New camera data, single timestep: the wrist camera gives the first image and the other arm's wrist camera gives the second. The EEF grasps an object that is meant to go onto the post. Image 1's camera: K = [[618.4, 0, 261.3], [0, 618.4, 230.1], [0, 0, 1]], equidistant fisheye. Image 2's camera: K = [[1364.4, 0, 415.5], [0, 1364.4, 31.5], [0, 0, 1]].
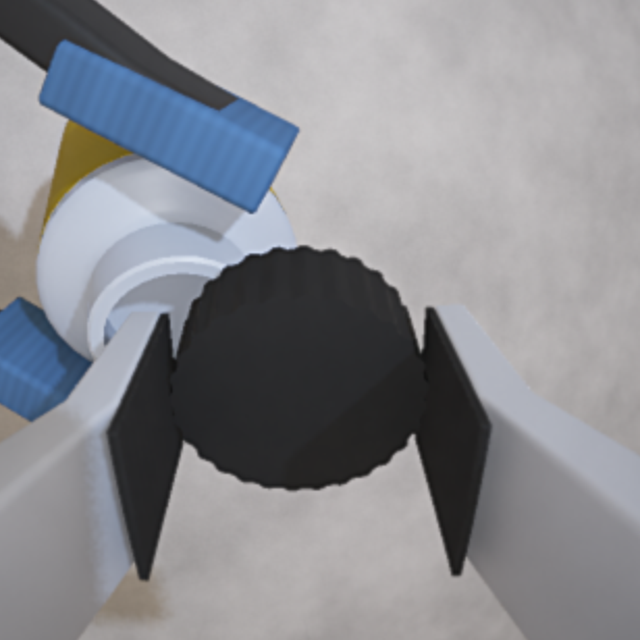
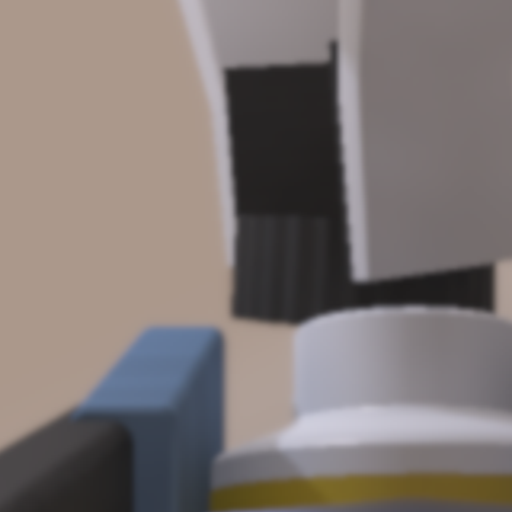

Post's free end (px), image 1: x=178, y=336
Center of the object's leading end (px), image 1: x=298, y=348
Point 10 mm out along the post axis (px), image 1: x=186, y=379
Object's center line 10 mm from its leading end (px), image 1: x=298, y=389
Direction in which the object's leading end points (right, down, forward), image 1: [0.04, -0.43, 0.90]
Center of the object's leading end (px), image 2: x=362, y=320
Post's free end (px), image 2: x=410, y=331
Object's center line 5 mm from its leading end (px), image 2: x=364, y=283
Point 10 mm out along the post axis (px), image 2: x=409, y=252
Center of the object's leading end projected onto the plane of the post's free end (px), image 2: x=362, y=356
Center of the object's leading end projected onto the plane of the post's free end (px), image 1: x=290, y=330
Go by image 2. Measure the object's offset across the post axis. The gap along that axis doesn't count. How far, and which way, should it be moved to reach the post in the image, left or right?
6 mm right
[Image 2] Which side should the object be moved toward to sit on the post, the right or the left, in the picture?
right
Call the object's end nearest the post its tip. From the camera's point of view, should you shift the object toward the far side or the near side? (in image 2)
The near side
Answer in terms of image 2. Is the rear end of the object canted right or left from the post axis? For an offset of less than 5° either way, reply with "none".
none
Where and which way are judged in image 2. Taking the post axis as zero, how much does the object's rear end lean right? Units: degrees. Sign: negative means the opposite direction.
2.3
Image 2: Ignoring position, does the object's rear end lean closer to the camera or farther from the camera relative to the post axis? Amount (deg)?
Closer, 15.0°
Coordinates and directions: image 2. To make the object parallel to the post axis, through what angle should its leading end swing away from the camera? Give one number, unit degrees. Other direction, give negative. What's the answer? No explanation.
-15.0
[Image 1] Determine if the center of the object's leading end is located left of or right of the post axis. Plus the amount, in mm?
Right, 17 mm
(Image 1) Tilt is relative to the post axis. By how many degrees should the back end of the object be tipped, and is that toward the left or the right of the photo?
13.4°, toward the right.
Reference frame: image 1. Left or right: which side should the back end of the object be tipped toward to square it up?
Right
